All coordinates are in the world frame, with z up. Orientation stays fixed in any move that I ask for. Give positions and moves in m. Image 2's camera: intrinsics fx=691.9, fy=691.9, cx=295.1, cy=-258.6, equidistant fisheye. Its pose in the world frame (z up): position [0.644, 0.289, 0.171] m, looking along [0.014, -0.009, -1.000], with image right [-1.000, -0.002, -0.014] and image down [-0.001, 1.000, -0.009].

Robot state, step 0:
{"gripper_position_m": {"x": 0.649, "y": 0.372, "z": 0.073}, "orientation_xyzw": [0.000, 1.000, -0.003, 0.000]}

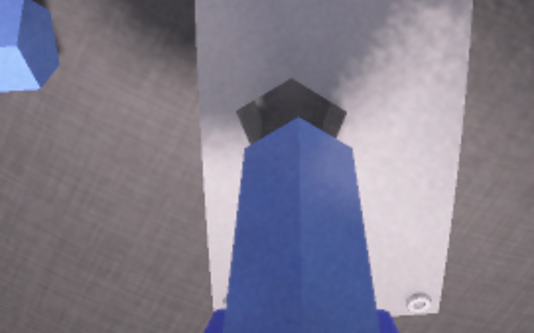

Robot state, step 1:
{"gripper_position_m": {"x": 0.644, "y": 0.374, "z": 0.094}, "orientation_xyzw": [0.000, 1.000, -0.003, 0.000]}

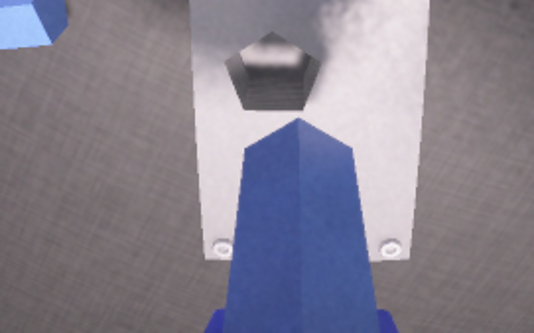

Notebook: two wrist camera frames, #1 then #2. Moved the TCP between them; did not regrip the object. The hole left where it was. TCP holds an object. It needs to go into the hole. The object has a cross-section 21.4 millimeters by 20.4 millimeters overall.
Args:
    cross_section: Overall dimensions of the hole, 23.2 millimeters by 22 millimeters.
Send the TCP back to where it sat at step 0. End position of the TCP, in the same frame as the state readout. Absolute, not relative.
{"x": 0.649, "y": 0.372, "z": 0.073}
